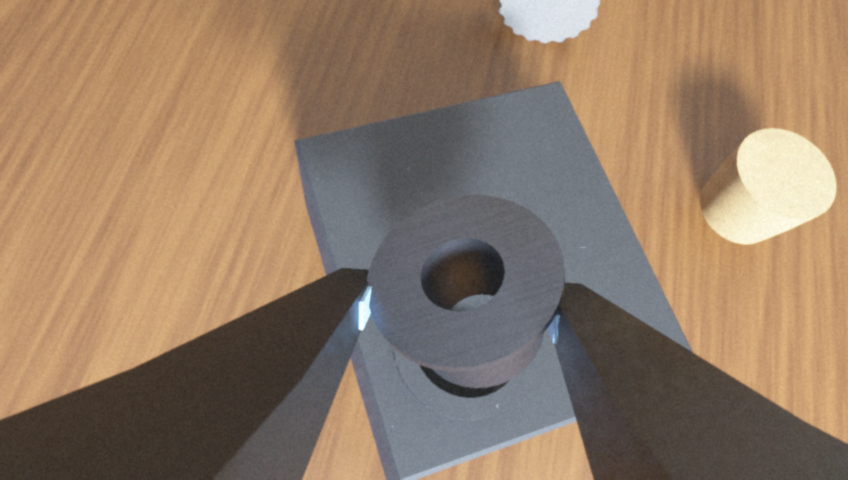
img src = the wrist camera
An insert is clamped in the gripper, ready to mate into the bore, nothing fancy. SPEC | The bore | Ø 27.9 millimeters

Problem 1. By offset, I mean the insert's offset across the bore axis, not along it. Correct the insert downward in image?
No
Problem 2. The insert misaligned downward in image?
Yes
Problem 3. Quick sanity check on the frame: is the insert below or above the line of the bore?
Below
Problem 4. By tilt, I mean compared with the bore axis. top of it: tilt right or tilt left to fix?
right
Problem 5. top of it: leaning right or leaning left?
left
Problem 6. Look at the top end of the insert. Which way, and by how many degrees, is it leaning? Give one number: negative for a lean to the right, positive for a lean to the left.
+19°
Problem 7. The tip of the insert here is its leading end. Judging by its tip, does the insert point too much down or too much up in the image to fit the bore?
down
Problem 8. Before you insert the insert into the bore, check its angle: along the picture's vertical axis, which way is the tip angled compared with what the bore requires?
Down
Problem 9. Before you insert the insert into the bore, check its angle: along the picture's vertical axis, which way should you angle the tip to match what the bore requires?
Up
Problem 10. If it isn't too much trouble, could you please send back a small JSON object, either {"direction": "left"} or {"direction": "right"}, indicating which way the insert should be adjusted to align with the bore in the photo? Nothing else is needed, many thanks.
{"direction": "right"}
